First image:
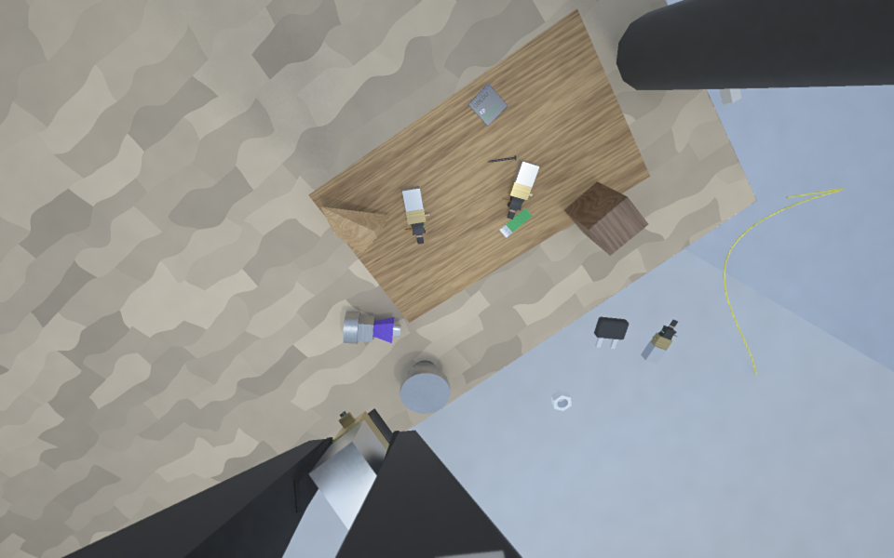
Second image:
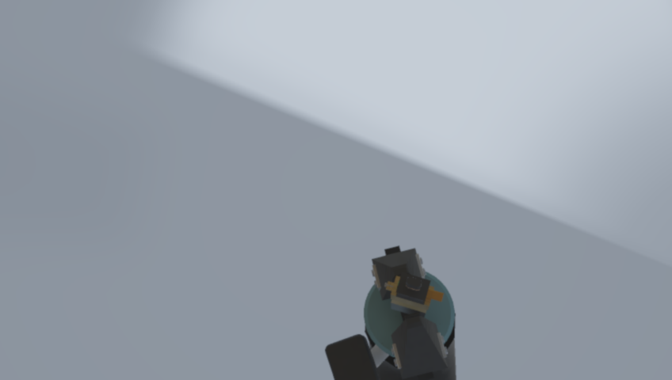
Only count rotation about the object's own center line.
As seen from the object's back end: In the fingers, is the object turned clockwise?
No
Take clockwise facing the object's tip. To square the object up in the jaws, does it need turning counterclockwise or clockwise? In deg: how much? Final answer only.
Counterclockwise, 31°
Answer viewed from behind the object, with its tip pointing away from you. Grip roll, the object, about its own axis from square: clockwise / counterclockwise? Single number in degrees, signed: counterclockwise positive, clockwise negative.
31
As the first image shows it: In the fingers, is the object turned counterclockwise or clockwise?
Counterclockwise
